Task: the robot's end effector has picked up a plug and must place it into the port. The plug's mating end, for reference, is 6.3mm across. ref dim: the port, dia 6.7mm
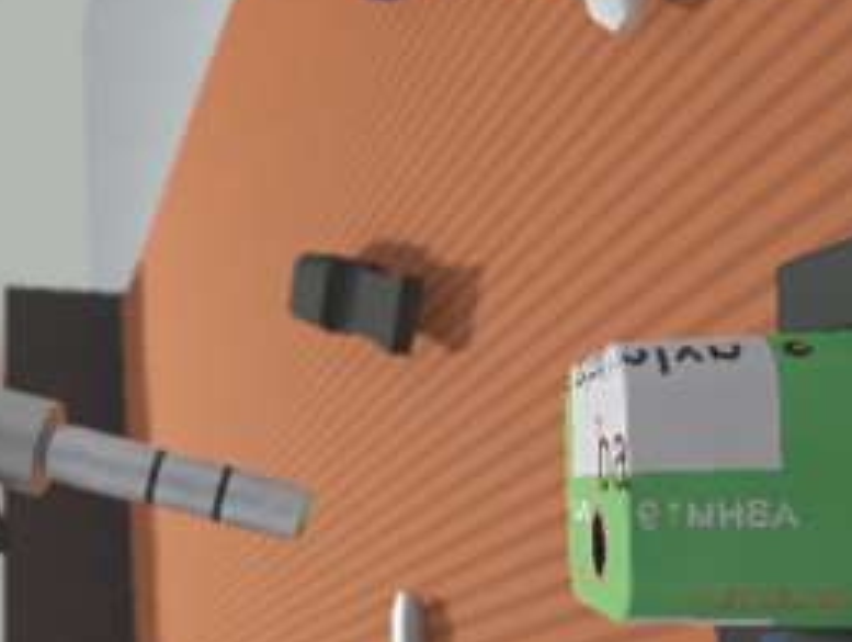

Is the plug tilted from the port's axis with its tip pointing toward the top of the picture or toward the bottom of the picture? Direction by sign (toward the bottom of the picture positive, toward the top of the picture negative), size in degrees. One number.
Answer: +15
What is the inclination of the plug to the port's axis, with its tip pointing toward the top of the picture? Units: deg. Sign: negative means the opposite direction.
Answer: -15
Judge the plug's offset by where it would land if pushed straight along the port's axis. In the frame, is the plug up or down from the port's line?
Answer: It's up from the line in the frame.
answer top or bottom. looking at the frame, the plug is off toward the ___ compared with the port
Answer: top
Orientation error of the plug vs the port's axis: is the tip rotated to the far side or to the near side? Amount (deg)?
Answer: far side, 5 degrees
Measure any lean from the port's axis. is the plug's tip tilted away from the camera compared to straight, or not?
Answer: yes
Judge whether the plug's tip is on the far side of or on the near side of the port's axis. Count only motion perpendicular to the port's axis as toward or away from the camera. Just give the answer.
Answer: near side
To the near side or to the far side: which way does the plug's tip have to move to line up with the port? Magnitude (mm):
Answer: far side, 3.2 mm
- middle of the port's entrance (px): (598, 543)
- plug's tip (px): (308, 516)
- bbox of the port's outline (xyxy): [592, 511, 605, 576]
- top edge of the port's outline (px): (597, 511)
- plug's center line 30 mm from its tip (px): (48, 449)
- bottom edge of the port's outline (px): (599, 576)
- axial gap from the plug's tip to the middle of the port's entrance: 29.2 mm
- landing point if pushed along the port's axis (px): (604, 512)
